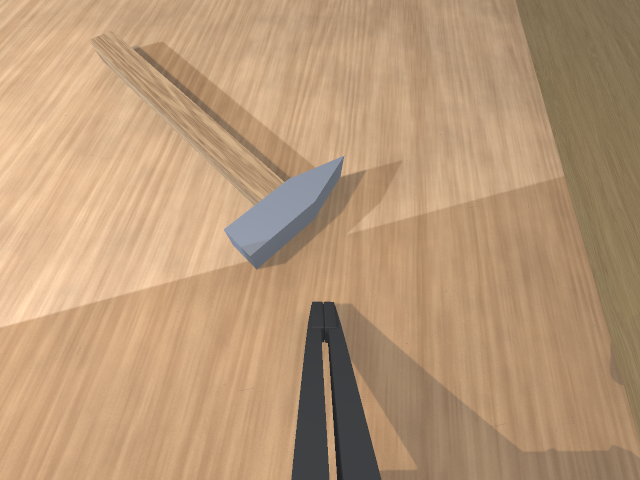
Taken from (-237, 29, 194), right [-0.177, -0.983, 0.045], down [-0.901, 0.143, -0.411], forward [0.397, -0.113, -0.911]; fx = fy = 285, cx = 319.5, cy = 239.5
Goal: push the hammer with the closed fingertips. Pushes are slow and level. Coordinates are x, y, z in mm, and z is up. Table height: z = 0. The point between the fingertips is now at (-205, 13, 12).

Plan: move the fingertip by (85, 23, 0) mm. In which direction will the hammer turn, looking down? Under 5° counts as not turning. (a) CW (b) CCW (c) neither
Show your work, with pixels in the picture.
The push goes from (322, 308) to (271, 199).
In the picture, it goes mostly up.
The center of mass is at (268, 197).
The push's line passes through the center of mass.
Pushing up, through the center of mass, slides it with almost no turn.
Answer: c

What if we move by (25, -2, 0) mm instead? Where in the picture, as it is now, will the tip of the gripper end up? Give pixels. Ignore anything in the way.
(318, 270)

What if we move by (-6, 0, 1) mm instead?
(324, 318)

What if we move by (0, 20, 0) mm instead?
(291, 314)

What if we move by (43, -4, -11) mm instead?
(316, 251)
